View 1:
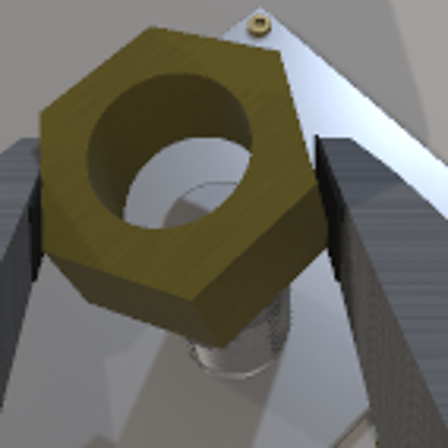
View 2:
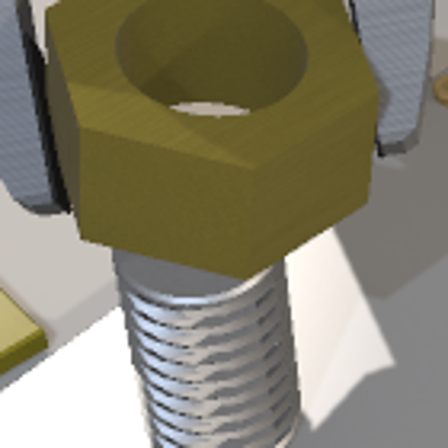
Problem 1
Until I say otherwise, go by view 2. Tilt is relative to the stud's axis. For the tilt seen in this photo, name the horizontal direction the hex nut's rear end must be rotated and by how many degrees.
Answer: Left, 7°
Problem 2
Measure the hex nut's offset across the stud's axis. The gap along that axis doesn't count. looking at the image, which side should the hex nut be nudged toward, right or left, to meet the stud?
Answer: left
